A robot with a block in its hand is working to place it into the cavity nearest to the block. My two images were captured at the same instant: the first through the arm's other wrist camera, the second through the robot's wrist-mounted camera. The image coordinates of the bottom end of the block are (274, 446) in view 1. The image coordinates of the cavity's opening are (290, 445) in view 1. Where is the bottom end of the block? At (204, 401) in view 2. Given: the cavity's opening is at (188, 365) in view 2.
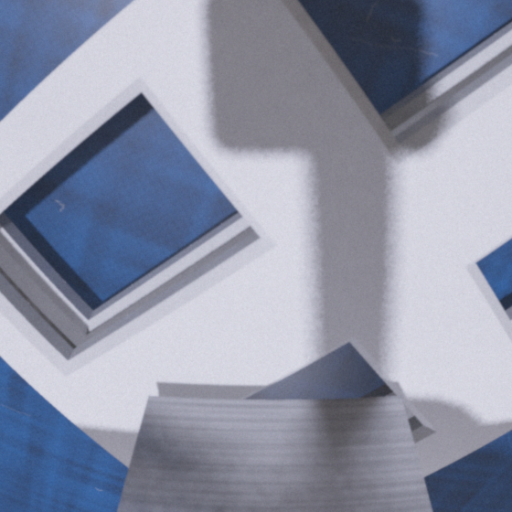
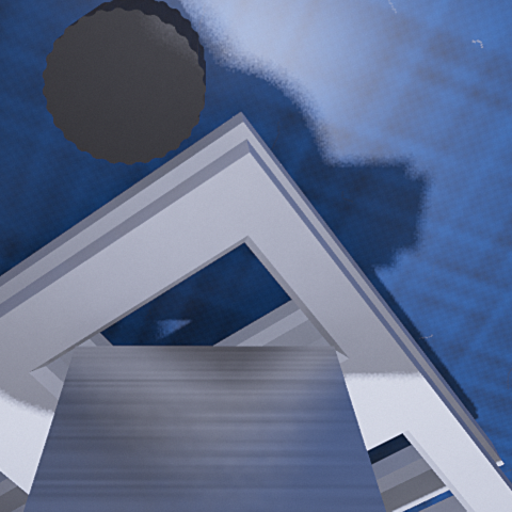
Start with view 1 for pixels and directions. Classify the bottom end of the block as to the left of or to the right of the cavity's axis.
left
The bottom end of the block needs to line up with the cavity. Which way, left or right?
right
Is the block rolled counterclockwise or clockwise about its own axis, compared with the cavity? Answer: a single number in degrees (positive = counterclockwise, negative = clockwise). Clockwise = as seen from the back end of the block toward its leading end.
-36
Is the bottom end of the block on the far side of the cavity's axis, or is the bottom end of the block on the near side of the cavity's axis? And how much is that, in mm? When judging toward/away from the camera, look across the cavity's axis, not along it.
4.7 mm to the near side
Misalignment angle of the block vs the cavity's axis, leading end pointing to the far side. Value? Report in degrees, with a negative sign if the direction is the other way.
0
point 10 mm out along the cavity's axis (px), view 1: (291, 480)
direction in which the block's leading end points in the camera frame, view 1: [0.00, -0.32, 0.95]
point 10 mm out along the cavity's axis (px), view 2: (186, 409)
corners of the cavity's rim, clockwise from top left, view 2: (42, 374), (245, 248), (335, 356), (139, 464)
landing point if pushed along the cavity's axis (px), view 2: (204, 383)
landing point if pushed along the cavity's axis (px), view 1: (274, 431)
